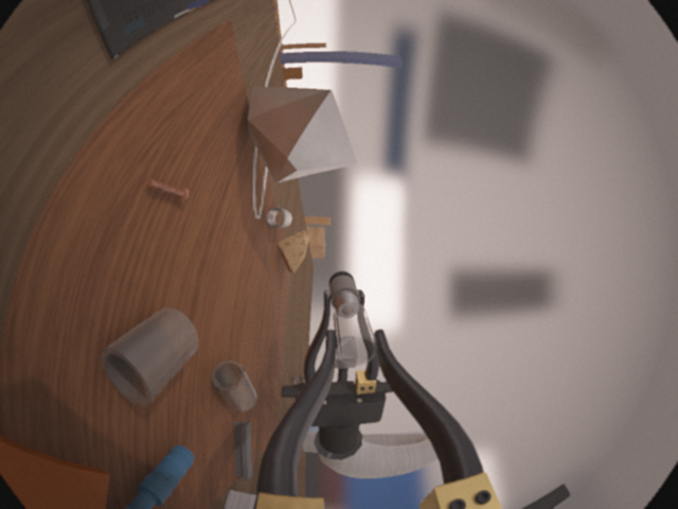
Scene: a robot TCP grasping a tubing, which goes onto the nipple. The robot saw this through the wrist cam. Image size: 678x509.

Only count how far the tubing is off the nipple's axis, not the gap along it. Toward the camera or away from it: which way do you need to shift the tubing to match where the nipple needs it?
Away
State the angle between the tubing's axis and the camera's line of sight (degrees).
35
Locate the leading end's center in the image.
(350, 316)
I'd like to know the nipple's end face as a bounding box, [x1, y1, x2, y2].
[338, 302, 357, 318]
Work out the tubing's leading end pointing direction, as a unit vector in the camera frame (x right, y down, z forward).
[-0.06, -0.33, 0.94]
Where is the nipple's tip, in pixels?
(347, 310)
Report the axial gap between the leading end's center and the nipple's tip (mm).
17
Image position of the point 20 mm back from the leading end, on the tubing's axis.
(354, 336)
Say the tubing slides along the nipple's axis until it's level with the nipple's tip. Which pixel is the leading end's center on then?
(347, 302)
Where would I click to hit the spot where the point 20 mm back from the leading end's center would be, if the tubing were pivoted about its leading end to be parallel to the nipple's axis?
(354, 335)
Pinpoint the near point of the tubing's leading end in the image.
(347, 302)
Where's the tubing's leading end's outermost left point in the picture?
(333, 319)
